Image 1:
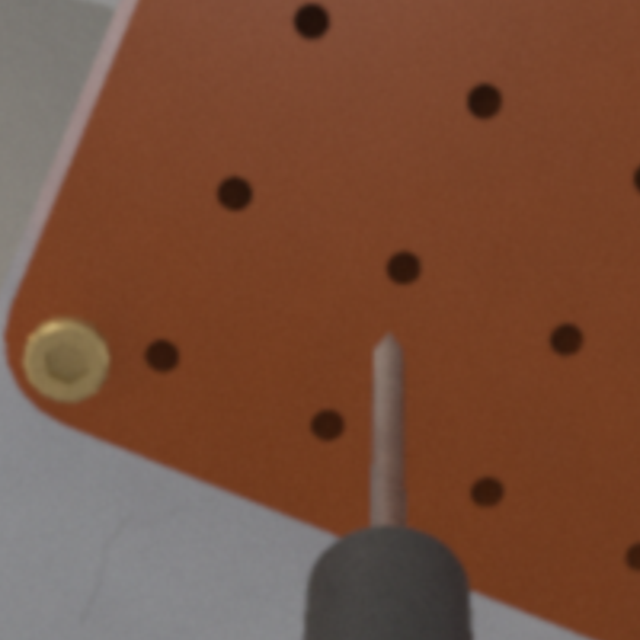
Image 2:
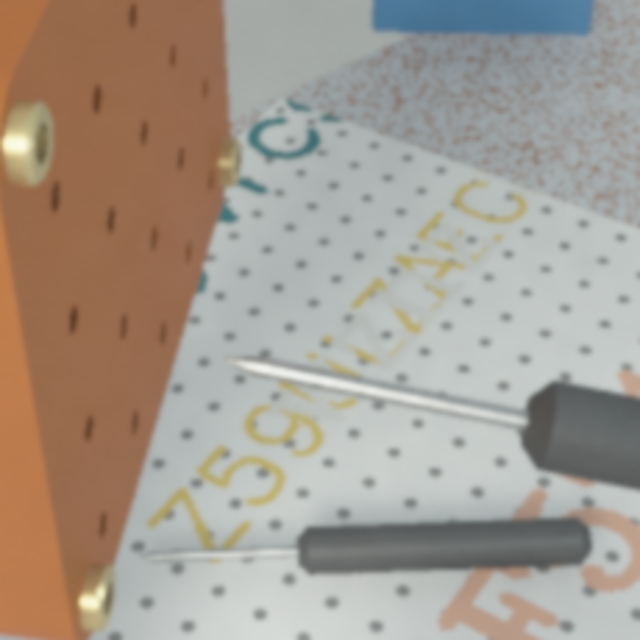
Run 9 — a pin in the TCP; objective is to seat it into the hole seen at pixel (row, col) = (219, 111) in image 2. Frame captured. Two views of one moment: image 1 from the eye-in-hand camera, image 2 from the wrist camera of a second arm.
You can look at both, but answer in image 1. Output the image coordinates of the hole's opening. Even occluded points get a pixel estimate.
[484, 101]

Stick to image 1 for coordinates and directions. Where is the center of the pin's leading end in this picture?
[389, 335]

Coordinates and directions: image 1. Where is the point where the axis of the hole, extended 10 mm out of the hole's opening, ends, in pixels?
[499, 128]

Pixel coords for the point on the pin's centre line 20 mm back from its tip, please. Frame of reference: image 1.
[388, 480]

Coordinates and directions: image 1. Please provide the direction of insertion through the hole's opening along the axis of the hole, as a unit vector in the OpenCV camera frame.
[-0.05, -0.35, 0.94]

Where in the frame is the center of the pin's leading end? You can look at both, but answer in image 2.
[225, 359]

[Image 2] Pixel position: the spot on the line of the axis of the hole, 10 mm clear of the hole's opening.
[214, 228]

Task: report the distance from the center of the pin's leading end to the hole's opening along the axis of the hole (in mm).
10.4

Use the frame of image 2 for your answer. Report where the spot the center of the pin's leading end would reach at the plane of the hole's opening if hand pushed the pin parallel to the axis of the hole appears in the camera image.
[124, 349]

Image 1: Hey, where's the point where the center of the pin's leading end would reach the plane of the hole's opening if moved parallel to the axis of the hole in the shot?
[382, 293]

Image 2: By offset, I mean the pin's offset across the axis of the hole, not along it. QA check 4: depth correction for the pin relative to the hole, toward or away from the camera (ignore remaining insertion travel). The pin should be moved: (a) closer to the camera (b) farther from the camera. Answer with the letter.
a

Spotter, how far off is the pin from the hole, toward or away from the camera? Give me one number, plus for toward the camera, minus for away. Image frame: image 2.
-10.7 mm

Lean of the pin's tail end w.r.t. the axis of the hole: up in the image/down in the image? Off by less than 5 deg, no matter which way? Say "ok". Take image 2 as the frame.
Down

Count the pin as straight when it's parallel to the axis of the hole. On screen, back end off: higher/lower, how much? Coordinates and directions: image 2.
Lower, 6°

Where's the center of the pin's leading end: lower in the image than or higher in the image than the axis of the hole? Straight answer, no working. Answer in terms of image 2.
Lower

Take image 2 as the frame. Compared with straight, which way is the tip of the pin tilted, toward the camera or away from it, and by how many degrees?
Toward the camera, 7°

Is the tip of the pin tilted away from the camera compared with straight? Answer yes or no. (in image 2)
no

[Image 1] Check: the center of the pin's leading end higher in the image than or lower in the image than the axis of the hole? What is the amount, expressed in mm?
14.6 mm lower

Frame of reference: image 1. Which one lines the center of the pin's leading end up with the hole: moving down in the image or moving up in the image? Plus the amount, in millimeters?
14.6 mm up
